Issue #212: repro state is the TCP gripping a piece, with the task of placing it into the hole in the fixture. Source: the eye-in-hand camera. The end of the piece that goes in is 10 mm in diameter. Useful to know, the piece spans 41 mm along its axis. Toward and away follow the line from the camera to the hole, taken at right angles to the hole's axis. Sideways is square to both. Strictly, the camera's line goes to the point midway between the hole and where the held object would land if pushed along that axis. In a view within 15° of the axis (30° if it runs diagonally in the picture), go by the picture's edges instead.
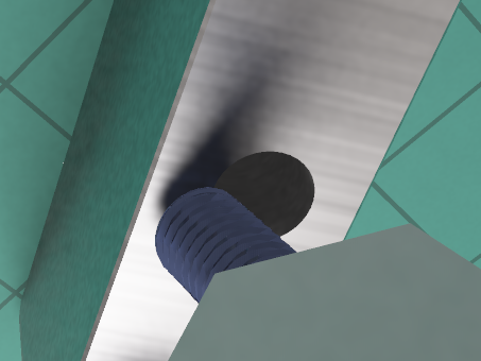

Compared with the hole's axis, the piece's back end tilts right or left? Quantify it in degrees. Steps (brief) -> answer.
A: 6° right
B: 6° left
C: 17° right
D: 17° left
Tip at (198, 231)
10 mm back along its center line: (243, 275)
If it were straight, that would be at (214, 288)
The difference has a component of 31.1 px right
At about 10.85 px/mm, that's 31.1 / 10.85 = 2.9 mm
Its back end leans asin(2.9 / 10) = 17° that way, so its tip points left
Final answer: C
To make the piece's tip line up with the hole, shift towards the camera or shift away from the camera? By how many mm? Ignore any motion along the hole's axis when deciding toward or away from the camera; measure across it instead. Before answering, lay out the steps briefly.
Tip at (198, 231), hole at (262, 197)
Gap along the axis ≈ 1.4 mm
Pushed straight in, it lands at (195, 223)
Its miss has a component of 1.9 px away from the camera
Scale that way ≈ 8.35 px/mm
Offset = 1.9 / 8.35 = 0.2 mm
Final answer: towards, 0.2 mm
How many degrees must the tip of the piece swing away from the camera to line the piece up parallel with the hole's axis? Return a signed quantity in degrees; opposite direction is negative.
0
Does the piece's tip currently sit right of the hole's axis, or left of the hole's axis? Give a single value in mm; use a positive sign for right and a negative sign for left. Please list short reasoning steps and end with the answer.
Tip at (198, 231), hole at (262, 197)
Gap along the axis ≈ 1.4 mm
Pushed straight in, it lands at (195, 223)
Its miss has a component of 71.7 px left
Scale that way ≈ 10.12 px/mm
Offset = 71.7 / 10.12 = 7.1 mm
Final answer: -7.1
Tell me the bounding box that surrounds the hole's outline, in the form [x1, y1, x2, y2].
[210, 151, 314, 241]
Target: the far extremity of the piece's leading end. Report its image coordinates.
(211, 267)
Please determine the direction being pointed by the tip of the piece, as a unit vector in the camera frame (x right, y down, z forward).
[-0.32, -0.49, 0.81]
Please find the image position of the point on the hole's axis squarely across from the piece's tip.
(265, 205)
